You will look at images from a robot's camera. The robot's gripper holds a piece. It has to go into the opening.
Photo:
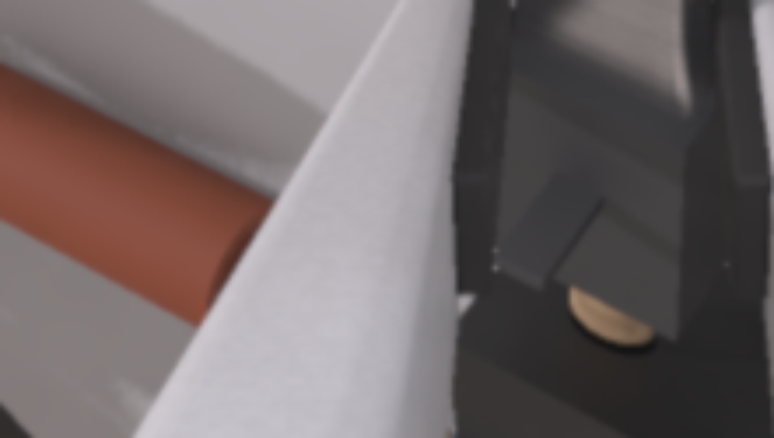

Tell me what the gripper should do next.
It's lined up and straight, so slide it straight in.
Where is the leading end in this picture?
(613, 316)
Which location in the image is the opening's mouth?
(613, 325)
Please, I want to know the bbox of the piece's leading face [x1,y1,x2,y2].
[573, 289, 653, 343]
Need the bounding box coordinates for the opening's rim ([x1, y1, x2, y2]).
[569, 295, 657, 356]
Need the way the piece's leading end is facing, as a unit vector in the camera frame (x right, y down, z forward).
[0.04, 0.68, 0.73]
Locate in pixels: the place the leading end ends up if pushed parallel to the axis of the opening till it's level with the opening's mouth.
(613, 325)
